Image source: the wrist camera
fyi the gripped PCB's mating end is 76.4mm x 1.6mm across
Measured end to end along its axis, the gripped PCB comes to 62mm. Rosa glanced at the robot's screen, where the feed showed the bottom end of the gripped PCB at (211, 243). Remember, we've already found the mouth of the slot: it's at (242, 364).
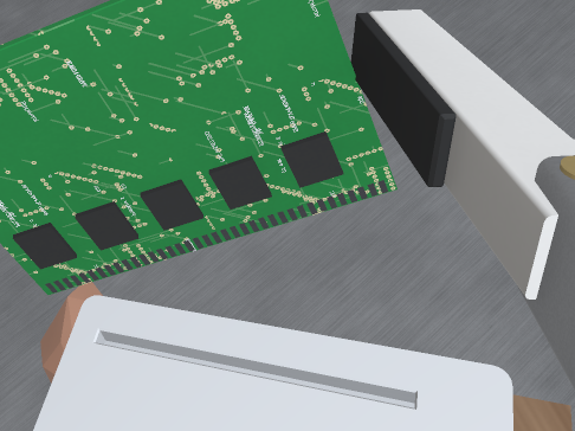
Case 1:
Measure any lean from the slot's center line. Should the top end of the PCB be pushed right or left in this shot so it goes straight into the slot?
Right.
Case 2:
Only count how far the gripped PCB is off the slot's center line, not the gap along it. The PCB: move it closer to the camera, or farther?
Closer
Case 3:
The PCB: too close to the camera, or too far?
Too far
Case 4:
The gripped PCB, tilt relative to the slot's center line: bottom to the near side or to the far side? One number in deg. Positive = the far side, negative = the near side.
-5
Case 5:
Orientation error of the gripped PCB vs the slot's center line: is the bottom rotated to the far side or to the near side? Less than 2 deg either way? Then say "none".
Near side
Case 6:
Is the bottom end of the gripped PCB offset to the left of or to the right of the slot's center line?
Right
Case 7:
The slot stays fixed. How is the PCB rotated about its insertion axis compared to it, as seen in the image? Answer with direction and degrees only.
counterclockwise 21 degrees
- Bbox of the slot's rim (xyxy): [94, 329, 415, 407]
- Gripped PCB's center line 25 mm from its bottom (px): (162, 166)
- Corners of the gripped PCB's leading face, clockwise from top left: (55, 287), (387, 186), (389, 192), (55, 293)
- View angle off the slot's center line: 27 deg
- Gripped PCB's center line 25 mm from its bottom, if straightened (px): (187, 165)
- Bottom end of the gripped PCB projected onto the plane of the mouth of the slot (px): (245, 350)
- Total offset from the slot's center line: 4 mm
